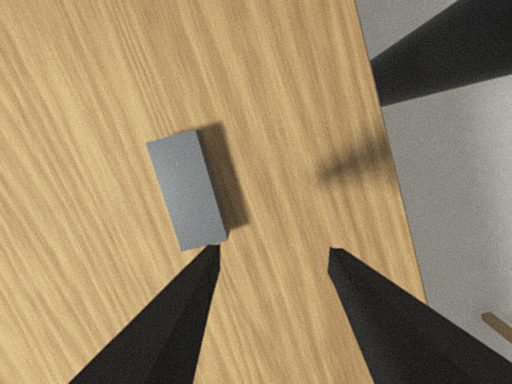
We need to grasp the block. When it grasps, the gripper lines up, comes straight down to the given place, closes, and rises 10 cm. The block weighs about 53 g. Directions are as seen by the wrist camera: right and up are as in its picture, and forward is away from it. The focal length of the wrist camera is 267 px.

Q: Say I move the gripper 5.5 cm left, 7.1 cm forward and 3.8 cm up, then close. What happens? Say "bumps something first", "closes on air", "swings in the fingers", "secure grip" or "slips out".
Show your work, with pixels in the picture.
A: Open fingertips: [158, 181] and [227, 183]
Their height above the table: 0.7 cm
Way in: clear.
The fingers overlap it by 1.4 cm from their tips.
Width at the pads: 3.9 cm
Once gripped, the pads press on it about 15° from head-on.
Weight: about 53 g
Center of mass: [191, 190], 0.6 cm horizontally from the middle of where it's gripped
The pads can hold that.
Answer: secure grip

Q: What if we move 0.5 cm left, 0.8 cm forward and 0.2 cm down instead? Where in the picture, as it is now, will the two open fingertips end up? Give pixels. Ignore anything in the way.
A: [212, 255] and [313, 258]

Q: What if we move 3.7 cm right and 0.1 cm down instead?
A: [297, 259] and [405, 262]
